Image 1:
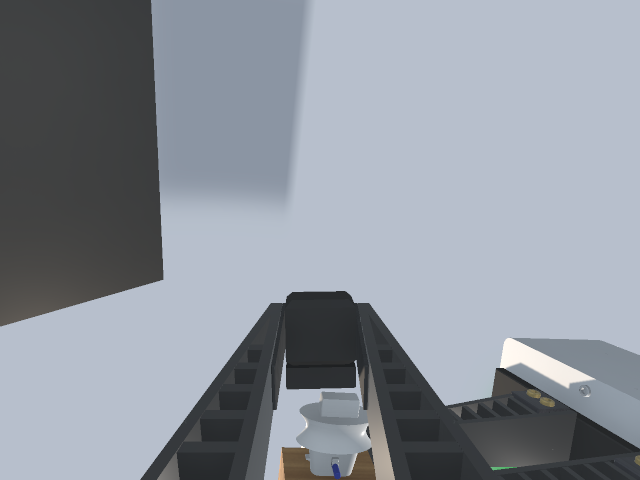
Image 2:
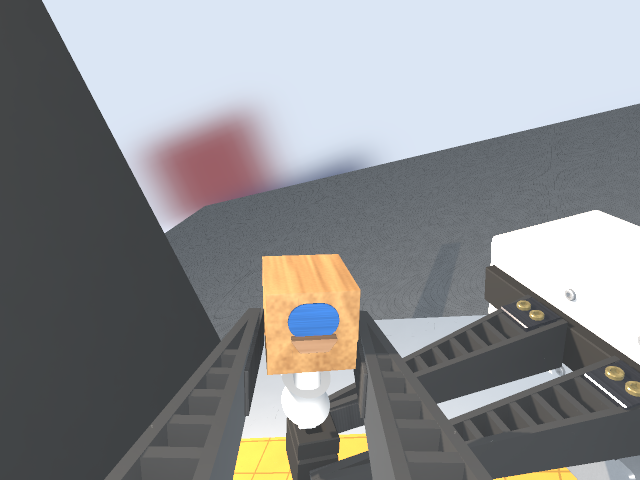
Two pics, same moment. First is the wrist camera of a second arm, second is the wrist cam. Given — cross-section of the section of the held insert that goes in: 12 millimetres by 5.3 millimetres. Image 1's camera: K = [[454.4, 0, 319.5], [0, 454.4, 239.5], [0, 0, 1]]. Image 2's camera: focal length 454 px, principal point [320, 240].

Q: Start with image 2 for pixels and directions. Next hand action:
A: Tilt the held insert's back end 7 deg nearer to the camera, pivoting on its tip. Turn it 6 deg anticlockwise, as seen from its back end. Shift the held insert 2.2 mm to the right and 7.2 mm further from the camera. Then slide it straight in.

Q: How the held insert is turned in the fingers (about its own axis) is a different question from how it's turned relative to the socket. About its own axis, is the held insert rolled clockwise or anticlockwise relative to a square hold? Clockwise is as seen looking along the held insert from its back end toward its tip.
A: anticlockwise

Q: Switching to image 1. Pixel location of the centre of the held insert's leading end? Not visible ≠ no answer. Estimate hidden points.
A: [340, 396]

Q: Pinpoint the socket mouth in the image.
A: [320, 379]

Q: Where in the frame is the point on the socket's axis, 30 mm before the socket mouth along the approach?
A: [320, 470]

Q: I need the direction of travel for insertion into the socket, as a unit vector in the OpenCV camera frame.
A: [-0.01, -0.99, -0.13]

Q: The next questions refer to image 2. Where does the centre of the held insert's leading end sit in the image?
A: [305, 416]

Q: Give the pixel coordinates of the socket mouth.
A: [311, 417]

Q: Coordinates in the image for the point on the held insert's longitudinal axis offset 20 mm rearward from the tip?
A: [305, 358]

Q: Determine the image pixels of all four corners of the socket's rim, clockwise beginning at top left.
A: [297, 404], [316, 401], [326, 431], [306, 434]

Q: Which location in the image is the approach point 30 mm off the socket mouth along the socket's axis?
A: [314, 342]

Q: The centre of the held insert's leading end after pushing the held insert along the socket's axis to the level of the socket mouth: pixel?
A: [304, 434]

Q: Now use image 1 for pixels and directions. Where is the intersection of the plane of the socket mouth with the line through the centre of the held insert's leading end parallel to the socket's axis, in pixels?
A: [340, 373]

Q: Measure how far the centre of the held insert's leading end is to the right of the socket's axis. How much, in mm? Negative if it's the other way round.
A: 6.2

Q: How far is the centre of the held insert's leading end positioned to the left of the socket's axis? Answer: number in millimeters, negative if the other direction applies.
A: -6.2
